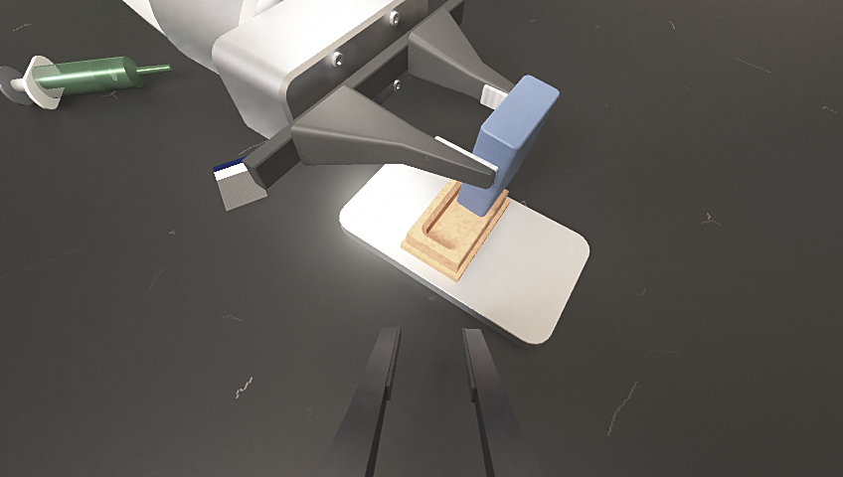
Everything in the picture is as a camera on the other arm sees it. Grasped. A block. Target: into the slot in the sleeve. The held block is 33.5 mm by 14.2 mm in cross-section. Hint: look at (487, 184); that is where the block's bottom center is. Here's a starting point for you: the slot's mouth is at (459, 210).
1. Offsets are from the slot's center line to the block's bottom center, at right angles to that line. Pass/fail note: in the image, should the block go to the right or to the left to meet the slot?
To the left
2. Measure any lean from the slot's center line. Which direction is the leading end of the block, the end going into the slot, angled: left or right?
left
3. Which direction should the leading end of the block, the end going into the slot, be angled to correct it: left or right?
right
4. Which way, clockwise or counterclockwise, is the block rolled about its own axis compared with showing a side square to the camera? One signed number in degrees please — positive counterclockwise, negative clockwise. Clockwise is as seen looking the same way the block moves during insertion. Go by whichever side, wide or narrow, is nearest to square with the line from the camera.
-10
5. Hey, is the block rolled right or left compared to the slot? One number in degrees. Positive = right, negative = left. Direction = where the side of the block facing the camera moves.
-1
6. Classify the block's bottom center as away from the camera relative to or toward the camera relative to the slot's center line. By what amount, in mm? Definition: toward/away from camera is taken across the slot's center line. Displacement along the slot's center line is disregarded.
Away, 14.9 mm
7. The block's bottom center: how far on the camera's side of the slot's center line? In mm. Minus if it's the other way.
-14.9
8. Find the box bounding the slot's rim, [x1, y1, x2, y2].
[424, 178, 493, 247]
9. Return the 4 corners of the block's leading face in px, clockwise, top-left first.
(492, 154), (517, 169), (482, 218), (456, 201)
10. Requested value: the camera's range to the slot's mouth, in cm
15.1 cm
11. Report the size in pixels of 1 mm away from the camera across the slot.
1.9
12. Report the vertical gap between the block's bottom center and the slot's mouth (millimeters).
3.6 mm
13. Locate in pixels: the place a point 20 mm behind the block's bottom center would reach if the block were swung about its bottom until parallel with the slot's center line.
(497, 153)
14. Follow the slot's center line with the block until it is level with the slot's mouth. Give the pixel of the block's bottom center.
(486, 189)
